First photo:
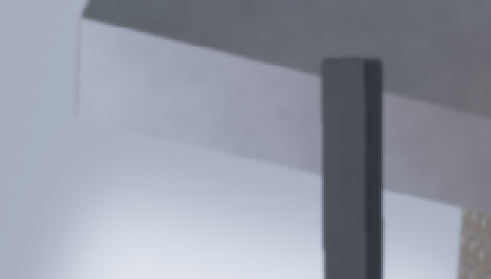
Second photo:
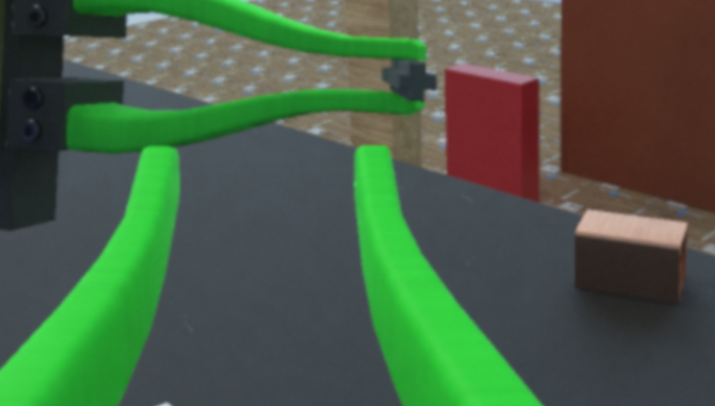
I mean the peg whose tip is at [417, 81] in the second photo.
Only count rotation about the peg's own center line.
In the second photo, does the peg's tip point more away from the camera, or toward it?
toward
